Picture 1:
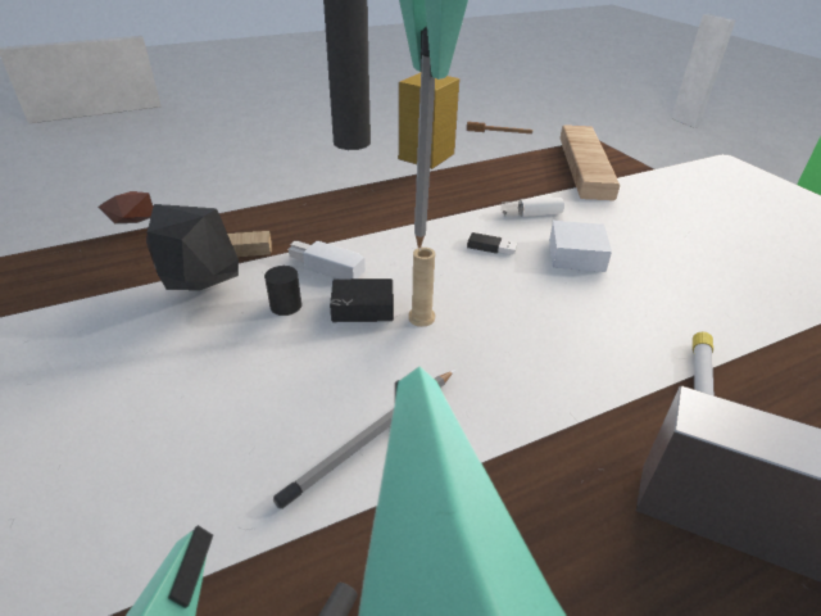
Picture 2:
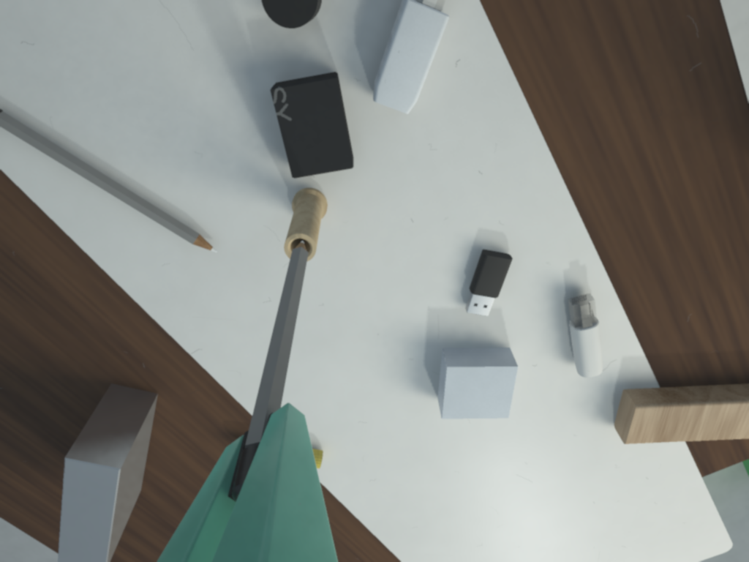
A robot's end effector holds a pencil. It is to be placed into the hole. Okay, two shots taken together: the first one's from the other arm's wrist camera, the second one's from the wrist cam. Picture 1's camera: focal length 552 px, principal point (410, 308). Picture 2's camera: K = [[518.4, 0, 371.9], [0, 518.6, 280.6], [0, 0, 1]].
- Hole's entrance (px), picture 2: (300, 248)
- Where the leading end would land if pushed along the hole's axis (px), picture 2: (302, 241)
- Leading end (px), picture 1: (419, 251)
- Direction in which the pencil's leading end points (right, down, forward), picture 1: [-0.03, 0.78, 0.62]
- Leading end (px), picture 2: (302, 241)
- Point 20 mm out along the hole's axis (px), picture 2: (294, 272)
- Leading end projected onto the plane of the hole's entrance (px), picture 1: (419, 251)
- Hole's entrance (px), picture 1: (424, 252)
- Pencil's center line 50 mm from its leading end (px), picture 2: (287, 311)
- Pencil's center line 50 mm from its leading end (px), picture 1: (423, 169)

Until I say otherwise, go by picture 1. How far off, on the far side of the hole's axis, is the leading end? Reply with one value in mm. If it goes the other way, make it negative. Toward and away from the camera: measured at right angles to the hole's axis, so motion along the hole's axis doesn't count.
+1.4
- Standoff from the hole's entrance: 0.2 mm

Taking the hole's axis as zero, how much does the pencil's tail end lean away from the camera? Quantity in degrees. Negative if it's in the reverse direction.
-0.1

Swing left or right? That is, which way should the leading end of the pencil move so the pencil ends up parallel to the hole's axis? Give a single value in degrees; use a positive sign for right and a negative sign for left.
+1.0
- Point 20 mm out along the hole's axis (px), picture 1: (425, 222)
